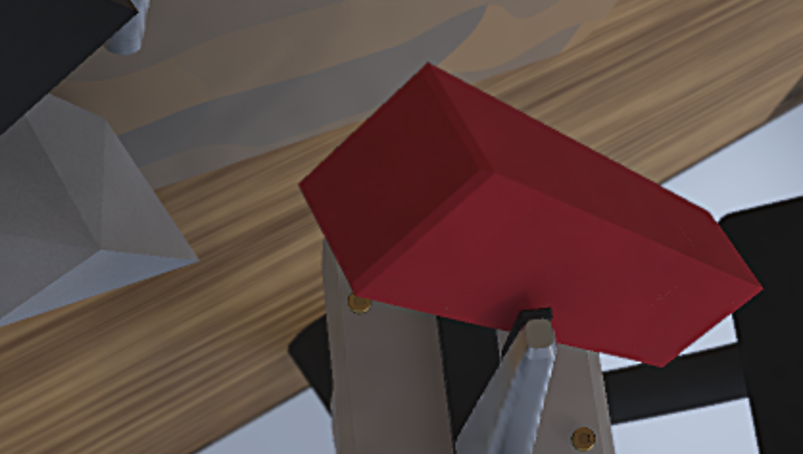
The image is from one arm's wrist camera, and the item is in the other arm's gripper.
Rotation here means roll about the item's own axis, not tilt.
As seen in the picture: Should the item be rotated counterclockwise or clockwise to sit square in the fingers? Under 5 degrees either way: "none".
Clockwise
